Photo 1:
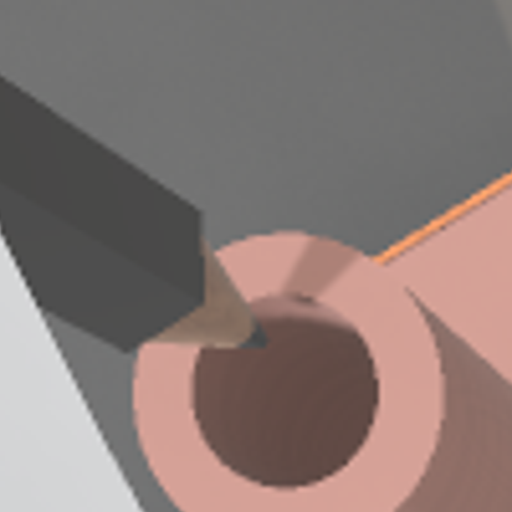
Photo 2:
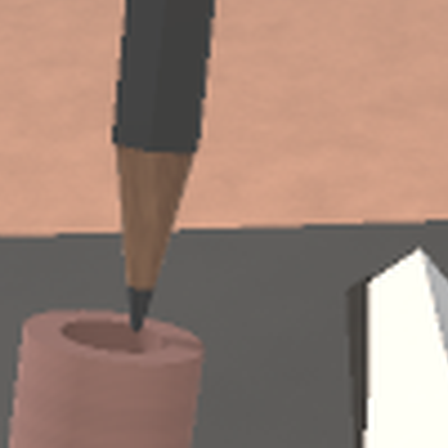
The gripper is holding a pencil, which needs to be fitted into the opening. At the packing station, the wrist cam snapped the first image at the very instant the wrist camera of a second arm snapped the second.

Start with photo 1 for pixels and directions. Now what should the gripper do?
Tilt the pencil's tail end 3 degrees to the right, pivoting on its leading end. Shift the pencil 0.0010 m to the right and 0.0031 m toward the bottom of the picture. Then push it straight in.
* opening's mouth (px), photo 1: [283, 389]
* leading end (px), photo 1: [260, 340]
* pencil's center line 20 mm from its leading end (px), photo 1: [129, 262]
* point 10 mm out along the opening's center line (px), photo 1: [229, 352]
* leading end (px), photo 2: [136, 331]
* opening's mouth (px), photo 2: [114, 336]
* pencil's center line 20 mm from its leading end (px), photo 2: [155, 146]
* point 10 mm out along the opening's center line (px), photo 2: [126, 244]
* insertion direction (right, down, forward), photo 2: [-0.15, 0.95, 0.26]
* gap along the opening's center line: 0.0002 m
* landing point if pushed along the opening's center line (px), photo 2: [135, 333]
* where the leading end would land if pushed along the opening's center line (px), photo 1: [261, 341]
